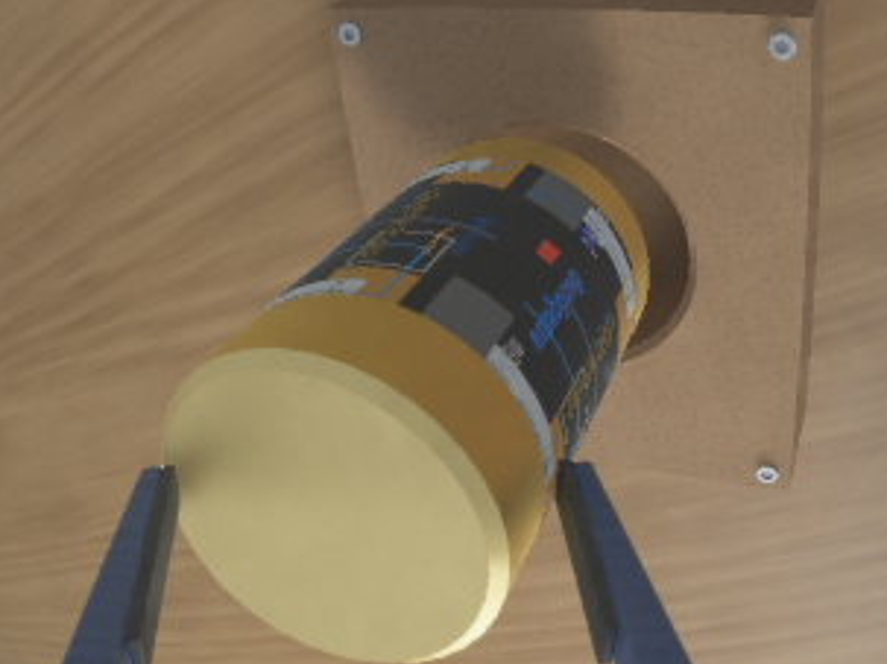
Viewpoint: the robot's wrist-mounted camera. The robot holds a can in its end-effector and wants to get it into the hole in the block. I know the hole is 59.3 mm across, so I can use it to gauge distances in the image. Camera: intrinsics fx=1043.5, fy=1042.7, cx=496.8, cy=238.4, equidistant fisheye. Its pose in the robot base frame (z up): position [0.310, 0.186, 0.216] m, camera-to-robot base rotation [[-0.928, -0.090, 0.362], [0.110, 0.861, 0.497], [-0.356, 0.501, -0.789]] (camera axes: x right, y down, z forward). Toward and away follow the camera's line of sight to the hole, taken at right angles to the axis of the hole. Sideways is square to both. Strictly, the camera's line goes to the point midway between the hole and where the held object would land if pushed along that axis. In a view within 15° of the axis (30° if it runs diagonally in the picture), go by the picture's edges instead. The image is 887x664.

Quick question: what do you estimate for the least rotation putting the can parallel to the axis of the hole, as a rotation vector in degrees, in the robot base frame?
[-8, 3, 0]
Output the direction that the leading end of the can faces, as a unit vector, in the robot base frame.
[0.05, 0.14, -0.99]
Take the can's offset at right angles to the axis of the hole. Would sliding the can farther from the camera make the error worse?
No
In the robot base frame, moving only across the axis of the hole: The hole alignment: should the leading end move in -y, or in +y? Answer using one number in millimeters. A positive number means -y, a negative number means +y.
-7.1
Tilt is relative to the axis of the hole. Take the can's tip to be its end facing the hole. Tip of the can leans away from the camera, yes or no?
Yes
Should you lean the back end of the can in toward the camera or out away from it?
away
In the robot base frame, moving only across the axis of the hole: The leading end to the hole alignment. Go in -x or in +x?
-x
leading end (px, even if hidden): [523, 258]
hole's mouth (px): [556, 251]
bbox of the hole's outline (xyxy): [434, 129, 687, 359]
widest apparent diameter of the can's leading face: 239 px
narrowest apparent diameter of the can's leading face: 207 px
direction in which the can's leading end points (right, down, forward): [0.32, -0.38, 0.87]
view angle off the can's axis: 30°
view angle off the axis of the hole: 37°
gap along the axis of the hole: 15.1 mm
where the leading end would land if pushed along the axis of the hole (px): [546, 223]
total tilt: 8°
